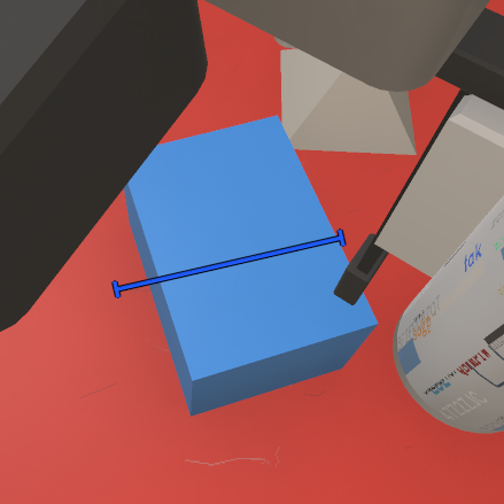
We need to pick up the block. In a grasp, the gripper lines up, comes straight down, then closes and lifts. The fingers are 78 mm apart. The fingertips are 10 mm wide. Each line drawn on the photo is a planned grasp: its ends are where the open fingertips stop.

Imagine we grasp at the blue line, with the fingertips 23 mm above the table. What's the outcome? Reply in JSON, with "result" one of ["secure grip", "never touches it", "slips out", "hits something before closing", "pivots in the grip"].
{"result": "secure grip"}
